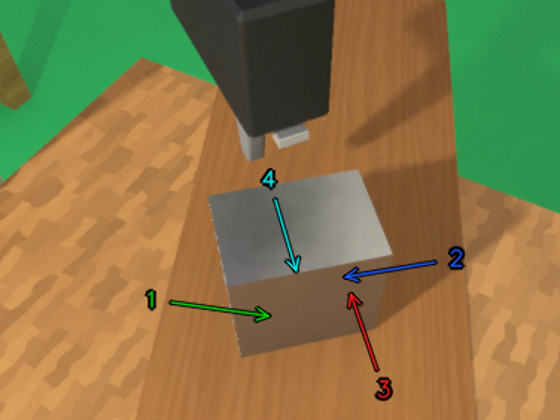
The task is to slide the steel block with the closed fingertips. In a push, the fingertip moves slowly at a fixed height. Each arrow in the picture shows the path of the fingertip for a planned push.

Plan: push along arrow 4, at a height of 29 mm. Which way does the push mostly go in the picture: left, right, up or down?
down

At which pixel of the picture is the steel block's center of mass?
[297, 267]

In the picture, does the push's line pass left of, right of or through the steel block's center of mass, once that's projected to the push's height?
Through it

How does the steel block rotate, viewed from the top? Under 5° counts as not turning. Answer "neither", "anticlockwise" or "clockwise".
neither
